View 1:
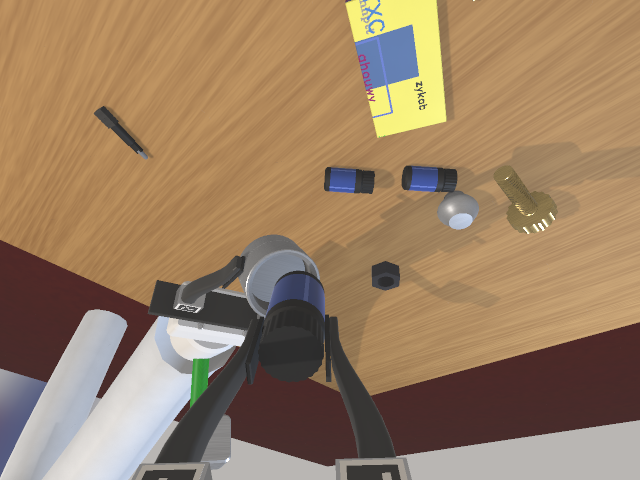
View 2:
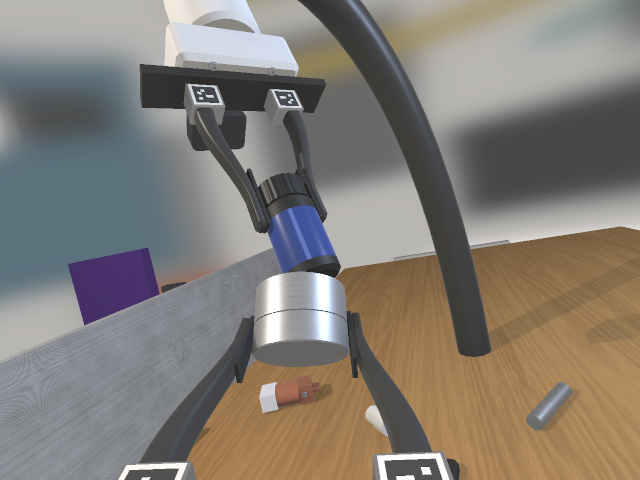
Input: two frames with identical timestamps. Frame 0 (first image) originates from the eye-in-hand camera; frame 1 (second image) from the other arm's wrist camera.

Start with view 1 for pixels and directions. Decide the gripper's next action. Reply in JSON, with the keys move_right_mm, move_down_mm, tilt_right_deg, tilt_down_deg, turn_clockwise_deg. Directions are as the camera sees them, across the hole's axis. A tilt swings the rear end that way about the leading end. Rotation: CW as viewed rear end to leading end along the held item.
{"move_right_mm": -6.5, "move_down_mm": -2.8, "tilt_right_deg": 21, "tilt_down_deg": 0, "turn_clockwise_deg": 0}

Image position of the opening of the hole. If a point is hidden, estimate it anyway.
x=284, y=286

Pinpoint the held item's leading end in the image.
x=299, y=292

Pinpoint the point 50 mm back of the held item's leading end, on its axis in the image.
x=291, y=349

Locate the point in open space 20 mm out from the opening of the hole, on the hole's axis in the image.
x=295, y=302

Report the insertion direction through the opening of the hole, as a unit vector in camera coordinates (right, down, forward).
[-0.35, -0.28, 0.89]

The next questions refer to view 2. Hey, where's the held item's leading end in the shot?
x=316, y=281

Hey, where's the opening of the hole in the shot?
x=300, y=291

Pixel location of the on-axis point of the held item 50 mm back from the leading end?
x=280, y=193

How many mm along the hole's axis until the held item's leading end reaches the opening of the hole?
4.7 mm

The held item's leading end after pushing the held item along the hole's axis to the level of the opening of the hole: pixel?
x=316, y=290

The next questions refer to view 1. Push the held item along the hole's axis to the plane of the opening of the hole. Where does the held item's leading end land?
x=296, y=289

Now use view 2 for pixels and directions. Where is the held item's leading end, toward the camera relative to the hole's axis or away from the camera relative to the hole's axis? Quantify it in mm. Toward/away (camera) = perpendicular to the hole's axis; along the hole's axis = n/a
Toward, 0.7 mm

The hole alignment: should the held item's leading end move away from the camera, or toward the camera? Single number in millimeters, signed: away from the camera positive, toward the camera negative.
0.7
